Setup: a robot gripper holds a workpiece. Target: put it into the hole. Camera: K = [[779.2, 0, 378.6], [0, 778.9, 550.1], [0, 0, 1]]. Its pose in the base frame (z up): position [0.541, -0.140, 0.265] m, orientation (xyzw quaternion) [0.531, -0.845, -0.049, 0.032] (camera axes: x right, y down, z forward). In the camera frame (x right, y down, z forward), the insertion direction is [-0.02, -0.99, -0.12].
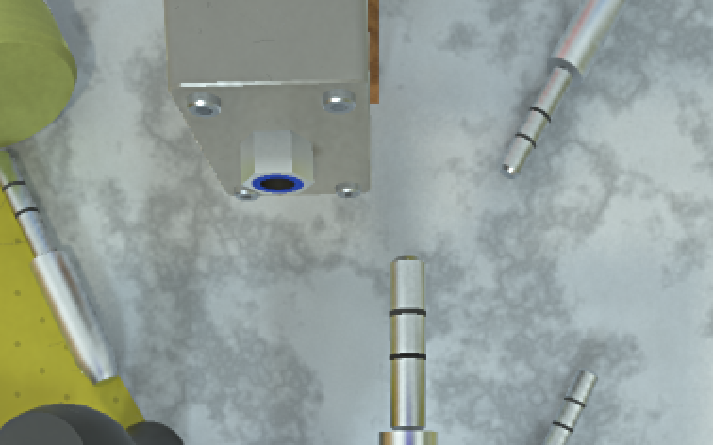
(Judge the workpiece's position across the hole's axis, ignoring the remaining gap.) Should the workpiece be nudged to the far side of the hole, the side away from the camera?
Yes
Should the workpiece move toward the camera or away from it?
away
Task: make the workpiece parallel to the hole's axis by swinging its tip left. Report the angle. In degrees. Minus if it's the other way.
1.0
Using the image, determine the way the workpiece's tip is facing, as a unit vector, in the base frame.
[0.90, -0.43, -0.02]
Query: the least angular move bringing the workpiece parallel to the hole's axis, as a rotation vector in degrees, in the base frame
[0, -1, 1]
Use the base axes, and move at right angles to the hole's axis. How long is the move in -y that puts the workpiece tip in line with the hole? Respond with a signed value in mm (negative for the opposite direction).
-23
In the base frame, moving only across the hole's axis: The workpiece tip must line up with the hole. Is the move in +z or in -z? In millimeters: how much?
-z, 25 mm
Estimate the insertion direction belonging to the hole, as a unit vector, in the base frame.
[0.91, -0.41, 0.00]
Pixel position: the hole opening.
(277, 184)
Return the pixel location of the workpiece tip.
(407, 259)
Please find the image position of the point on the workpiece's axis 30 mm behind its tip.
(408, 432)
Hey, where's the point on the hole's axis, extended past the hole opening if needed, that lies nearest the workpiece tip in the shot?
(281, 293)
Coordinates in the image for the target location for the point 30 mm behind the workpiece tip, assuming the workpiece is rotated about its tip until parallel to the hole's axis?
(411, 432)
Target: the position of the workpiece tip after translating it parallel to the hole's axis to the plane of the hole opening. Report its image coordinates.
(405, 128)
